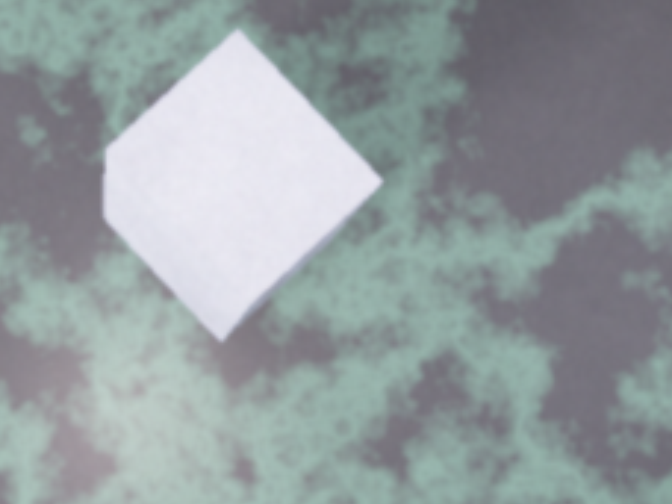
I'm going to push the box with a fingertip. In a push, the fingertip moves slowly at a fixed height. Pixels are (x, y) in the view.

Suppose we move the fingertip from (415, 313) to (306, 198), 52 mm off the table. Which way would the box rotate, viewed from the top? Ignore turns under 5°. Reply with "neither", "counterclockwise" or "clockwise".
counterclockwise
